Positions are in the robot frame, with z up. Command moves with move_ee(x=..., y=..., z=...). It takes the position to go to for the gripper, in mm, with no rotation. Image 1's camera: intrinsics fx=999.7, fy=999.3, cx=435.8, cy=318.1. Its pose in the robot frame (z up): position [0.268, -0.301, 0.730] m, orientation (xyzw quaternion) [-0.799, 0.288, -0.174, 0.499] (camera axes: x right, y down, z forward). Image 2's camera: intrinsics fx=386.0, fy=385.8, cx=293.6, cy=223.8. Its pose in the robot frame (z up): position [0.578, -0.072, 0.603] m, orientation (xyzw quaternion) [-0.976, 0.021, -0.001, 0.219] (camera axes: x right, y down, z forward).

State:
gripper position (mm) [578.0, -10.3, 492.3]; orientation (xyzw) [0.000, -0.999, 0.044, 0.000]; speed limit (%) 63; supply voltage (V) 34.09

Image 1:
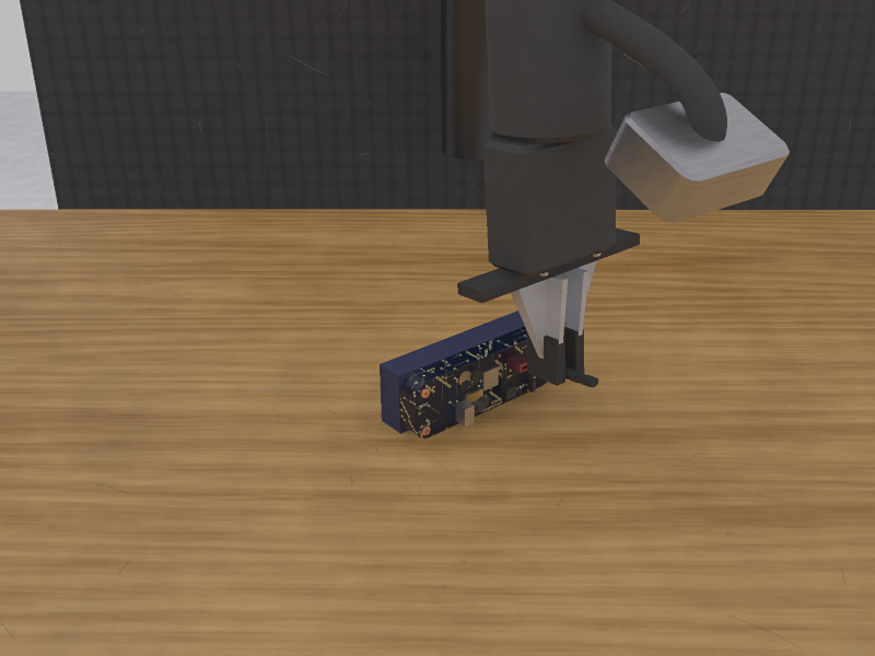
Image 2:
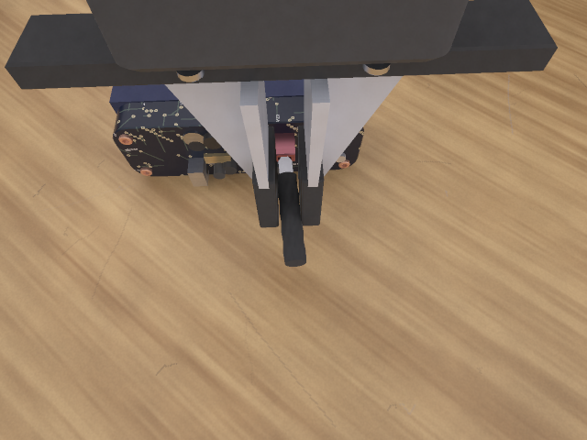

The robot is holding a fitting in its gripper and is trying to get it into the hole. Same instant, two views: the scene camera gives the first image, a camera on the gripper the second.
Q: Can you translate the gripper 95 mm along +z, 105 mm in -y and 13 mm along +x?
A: move_ee(x=591.0, y=-115.3, z=587.3)
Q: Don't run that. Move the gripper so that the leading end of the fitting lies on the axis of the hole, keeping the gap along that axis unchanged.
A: move_ee(x=577.9, y=-10.3, z=487.8)
